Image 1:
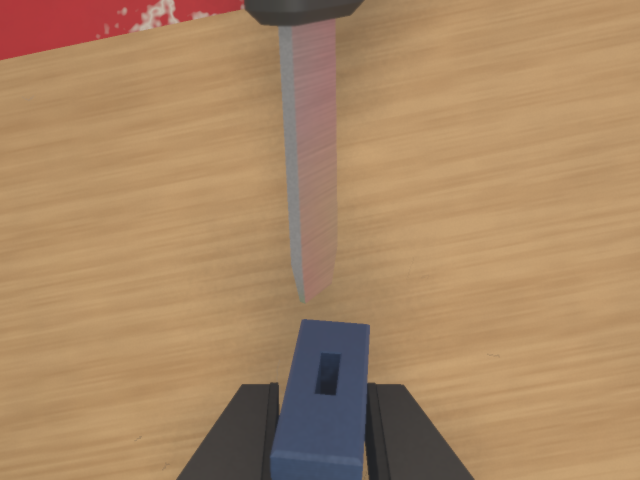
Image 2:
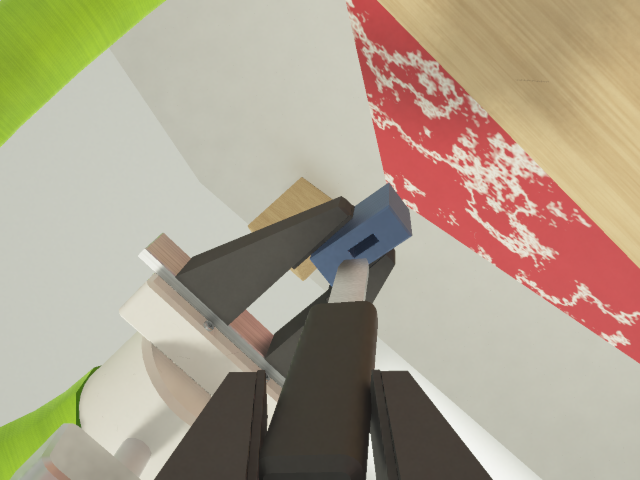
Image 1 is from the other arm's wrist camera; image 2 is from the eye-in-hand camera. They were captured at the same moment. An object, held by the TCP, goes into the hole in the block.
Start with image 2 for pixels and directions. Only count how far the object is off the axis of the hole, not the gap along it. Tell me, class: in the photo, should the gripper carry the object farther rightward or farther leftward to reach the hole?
It should carry it farther rightward.
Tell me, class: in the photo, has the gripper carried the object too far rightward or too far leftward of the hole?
It has carried it too far leftward.
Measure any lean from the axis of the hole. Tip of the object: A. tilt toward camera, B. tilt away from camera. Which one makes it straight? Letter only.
A
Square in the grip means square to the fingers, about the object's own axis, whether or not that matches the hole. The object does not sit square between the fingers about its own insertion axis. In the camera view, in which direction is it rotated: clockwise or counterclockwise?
Counterclockwise
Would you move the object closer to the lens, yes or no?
No
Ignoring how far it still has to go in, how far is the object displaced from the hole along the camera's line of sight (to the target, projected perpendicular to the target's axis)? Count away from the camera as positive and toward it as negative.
-1.4 mm
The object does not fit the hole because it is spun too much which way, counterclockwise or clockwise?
clockwise
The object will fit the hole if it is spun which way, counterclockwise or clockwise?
counterclockwise
